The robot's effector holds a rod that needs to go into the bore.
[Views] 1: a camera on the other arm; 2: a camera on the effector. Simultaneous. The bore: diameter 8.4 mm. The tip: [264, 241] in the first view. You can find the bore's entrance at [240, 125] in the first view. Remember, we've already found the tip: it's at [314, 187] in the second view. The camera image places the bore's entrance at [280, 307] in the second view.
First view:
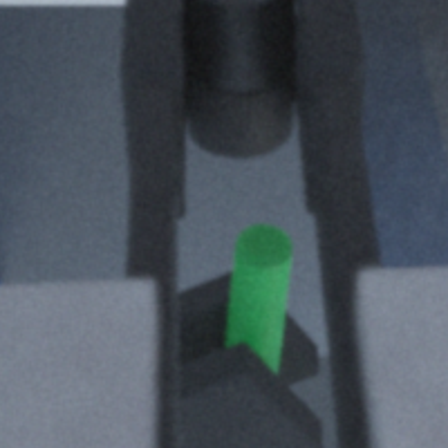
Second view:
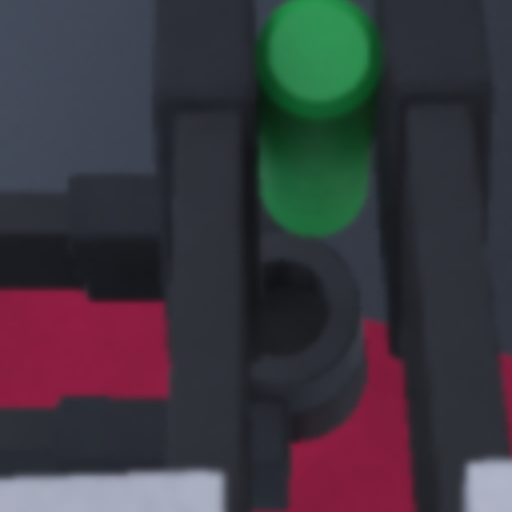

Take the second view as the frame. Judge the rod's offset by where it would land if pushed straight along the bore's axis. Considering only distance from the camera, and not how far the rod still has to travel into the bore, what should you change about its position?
Move it closer to the camera

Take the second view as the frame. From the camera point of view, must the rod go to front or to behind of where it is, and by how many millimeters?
To front, 2.3 mm

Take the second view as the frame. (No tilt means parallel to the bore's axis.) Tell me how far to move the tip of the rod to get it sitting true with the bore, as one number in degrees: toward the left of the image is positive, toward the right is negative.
-2°

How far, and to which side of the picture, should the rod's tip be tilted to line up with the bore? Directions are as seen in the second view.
2° to the right

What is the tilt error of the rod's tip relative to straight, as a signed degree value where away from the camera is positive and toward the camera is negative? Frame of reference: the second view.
+5°

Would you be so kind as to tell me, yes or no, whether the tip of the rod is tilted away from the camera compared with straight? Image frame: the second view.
Yes

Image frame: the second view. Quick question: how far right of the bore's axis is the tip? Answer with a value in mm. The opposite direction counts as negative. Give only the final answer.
4.4

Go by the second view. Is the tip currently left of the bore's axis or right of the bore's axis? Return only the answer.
right
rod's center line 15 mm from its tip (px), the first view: [257, 312]
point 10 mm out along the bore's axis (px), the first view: [241, 184]
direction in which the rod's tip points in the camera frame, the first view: [0.08, -0.79, -0.61]
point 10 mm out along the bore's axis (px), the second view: [273, 276]
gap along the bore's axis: 24.1 mm
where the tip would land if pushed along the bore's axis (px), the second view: [327, 271]
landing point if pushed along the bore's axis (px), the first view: [264, 104]

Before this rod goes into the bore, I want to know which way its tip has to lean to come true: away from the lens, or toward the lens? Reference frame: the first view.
Away from the lens

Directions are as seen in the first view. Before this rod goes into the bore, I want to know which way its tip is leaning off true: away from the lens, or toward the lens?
Toward the lens
